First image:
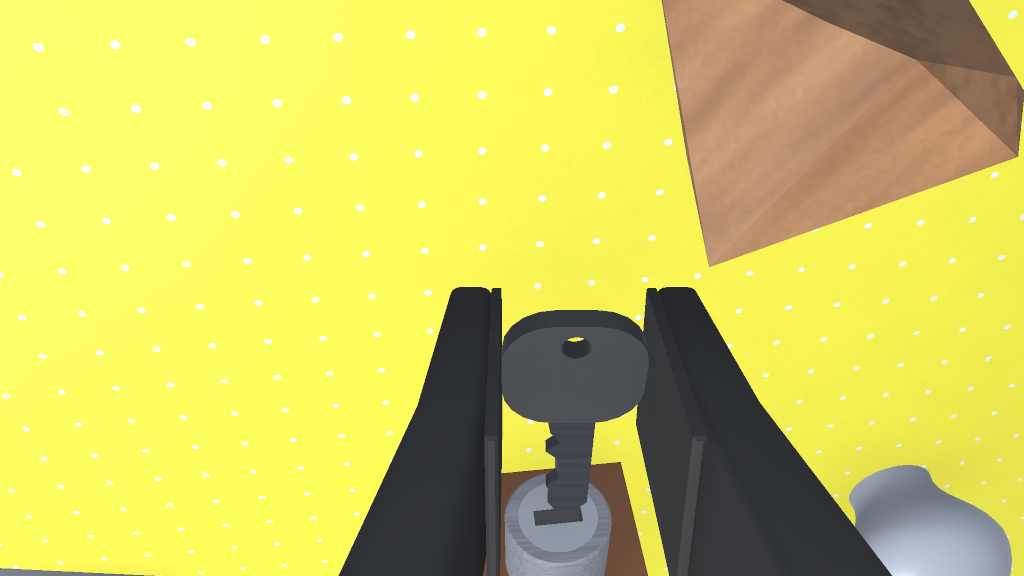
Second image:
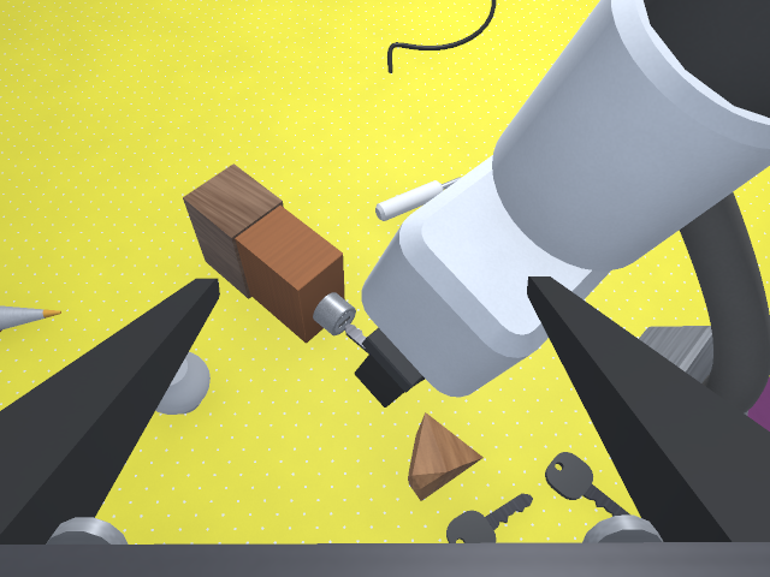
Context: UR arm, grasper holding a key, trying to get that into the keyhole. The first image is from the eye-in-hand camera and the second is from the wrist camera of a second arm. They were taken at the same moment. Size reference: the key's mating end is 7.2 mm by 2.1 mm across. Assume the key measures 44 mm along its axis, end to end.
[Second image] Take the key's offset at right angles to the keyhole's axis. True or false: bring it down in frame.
False
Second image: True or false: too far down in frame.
True
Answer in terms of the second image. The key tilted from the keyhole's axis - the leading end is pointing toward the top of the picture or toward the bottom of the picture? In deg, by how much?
Up, 0.5°
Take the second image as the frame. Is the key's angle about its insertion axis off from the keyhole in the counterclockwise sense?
No.
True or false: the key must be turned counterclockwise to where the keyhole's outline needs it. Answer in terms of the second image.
True
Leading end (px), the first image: (563, 507)
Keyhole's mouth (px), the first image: (558, 516)
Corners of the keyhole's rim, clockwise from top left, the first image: (533, 510), (580, 506), (583, 521), (535, 526)
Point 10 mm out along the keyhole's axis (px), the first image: (560, 481)
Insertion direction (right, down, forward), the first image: [0.01, 0.73, 0.69]
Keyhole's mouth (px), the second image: (344, 322)
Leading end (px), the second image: (346, 326)
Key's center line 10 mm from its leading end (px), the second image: (361, 338)
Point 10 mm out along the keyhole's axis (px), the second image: (358, 333)
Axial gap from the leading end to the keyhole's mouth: 2.6 mm
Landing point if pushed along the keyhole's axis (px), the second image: (343, 323)
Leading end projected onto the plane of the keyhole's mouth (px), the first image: (562, 515)
